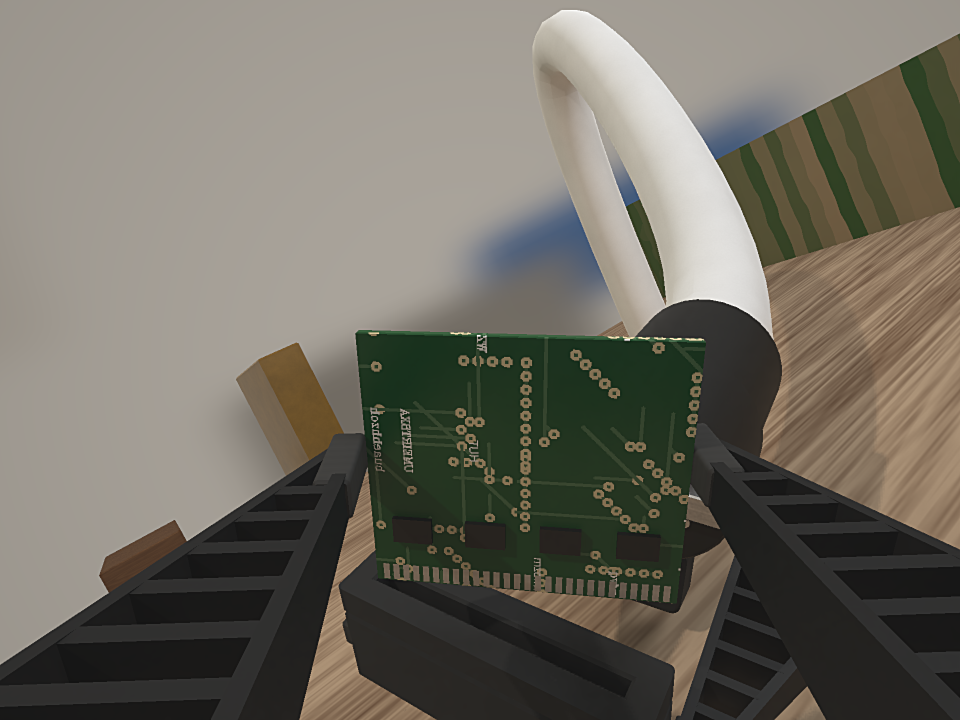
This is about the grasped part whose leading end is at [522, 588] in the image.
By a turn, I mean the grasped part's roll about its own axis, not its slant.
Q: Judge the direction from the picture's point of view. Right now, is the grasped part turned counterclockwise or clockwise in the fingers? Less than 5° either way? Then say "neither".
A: Clockwise
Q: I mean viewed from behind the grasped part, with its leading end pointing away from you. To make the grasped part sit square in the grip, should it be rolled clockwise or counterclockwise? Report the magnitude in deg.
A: Counterclockwise, 10°
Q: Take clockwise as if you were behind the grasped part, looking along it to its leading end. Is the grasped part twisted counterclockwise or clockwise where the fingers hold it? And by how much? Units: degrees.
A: Clockwise, 10°
